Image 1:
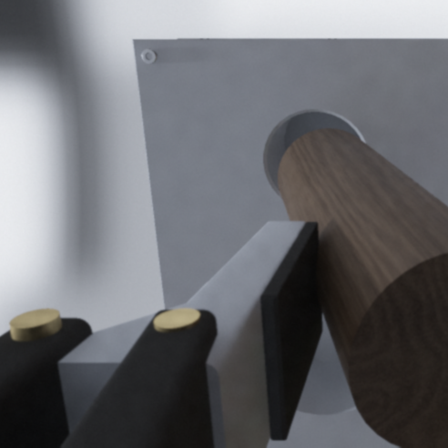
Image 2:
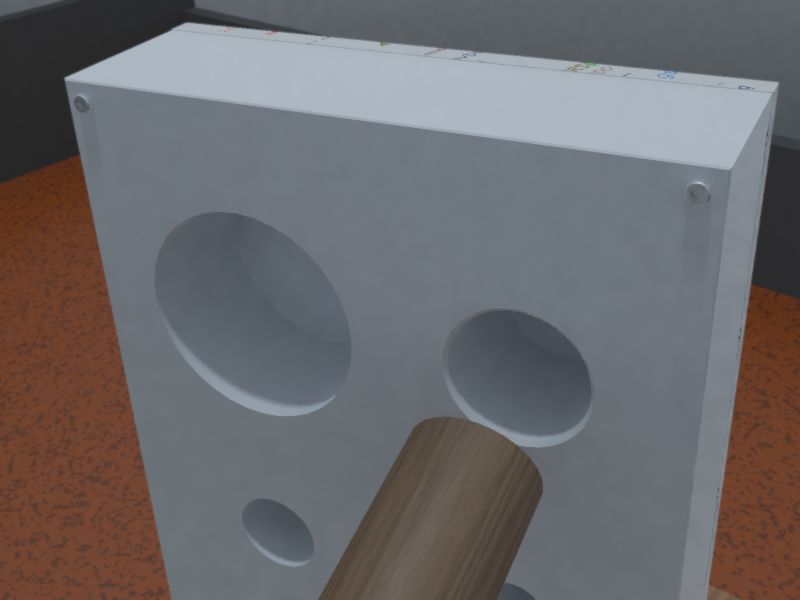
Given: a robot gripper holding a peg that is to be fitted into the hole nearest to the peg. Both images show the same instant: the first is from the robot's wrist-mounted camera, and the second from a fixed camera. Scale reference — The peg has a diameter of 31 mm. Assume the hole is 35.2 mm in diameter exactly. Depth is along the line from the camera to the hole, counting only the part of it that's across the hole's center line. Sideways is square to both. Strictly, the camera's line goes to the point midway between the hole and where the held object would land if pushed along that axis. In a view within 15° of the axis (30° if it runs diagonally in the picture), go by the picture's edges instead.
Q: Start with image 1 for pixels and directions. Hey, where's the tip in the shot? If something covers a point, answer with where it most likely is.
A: [328, 177]
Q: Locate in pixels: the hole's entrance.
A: [316, 161]
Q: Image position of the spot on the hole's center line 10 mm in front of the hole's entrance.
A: [313, 167]
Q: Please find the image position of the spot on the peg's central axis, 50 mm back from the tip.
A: [363, 225]
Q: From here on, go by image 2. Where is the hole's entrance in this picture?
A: [515, 379]
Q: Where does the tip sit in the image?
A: [474, 466]
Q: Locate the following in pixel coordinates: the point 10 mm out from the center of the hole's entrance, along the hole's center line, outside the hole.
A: [500, 403]
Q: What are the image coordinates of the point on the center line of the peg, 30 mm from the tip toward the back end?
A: [417, 582]
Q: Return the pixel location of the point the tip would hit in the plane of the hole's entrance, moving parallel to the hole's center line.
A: [516, 402]
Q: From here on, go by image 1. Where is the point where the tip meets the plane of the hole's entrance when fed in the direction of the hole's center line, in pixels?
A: [335, 160]
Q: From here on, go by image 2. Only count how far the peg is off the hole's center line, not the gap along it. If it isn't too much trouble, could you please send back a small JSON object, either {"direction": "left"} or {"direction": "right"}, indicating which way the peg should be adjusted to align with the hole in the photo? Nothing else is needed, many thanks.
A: {"direction": "left"}
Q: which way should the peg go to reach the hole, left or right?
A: left
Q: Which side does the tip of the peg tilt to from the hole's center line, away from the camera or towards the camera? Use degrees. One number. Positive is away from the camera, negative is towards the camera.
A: -13.1
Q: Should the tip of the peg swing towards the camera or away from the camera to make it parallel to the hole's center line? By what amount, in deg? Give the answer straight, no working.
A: away, 13.1°
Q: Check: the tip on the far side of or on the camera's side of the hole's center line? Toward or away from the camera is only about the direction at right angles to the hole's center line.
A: far side
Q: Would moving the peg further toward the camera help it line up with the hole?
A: Yes
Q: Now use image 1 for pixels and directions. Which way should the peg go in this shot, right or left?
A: It should go left.
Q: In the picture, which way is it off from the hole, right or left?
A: right
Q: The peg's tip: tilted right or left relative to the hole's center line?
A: left
